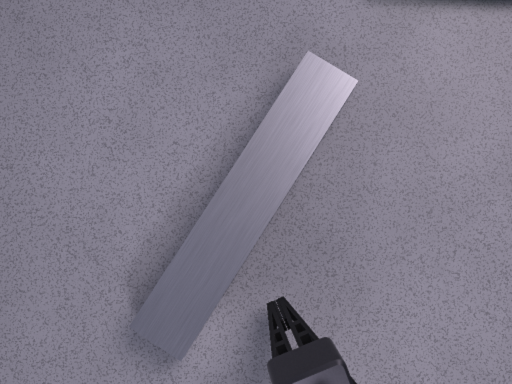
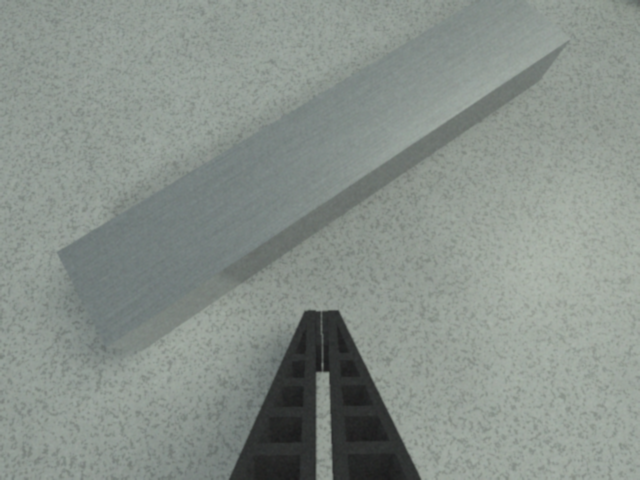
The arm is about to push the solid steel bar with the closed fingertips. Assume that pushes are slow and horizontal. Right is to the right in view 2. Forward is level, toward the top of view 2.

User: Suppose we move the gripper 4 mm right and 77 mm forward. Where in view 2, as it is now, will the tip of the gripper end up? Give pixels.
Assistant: (331, 150)

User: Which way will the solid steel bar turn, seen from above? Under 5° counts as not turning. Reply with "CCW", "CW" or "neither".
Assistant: CW
